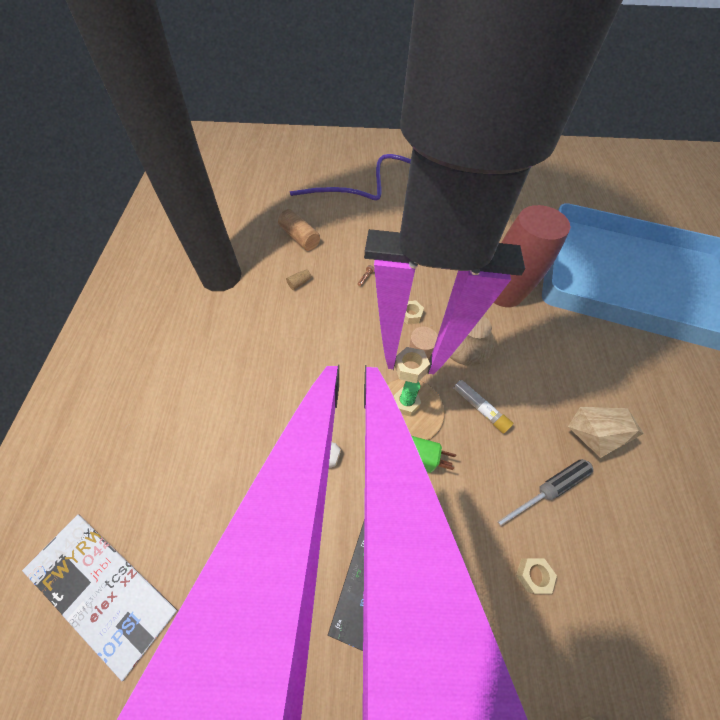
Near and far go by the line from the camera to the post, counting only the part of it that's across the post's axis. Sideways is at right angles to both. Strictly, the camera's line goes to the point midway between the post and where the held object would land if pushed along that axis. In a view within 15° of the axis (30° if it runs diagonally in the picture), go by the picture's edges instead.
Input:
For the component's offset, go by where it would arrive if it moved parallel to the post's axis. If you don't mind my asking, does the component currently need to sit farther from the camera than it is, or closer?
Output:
farther
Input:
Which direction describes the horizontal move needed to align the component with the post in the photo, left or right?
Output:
Right
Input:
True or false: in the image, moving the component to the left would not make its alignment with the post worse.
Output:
False
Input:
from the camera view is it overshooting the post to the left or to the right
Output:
to the left
